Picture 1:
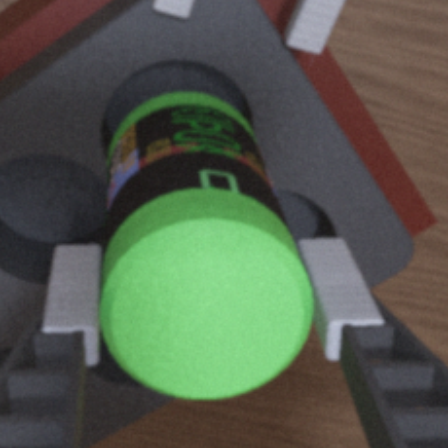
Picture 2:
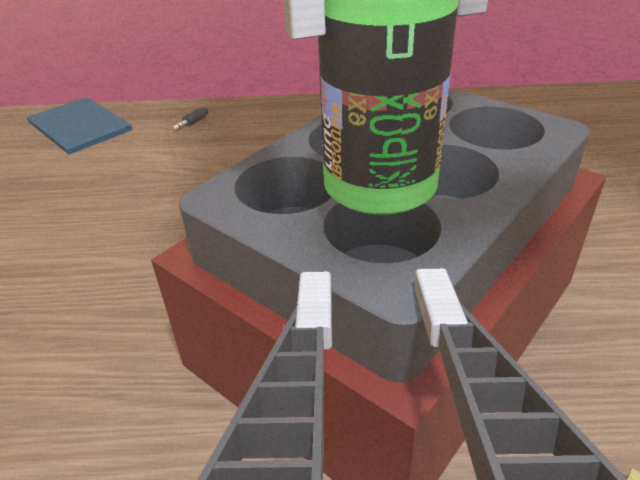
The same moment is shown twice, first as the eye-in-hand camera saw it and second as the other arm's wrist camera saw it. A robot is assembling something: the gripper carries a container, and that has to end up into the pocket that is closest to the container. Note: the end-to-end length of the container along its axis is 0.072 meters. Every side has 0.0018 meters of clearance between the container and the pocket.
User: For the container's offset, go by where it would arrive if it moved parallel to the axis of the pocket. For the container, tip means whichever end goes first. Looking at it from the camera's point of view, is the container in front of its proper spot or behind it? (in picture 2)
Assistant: behind
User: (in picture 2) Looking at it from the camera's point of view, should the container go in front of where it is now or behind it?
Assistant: front
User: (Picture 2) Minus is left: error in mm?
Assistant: -1.0 mm
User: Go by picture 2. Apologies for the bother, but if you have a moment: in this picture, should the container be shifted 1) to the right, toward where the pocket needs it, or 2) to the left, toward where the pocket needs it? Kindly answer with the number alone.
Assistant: 1
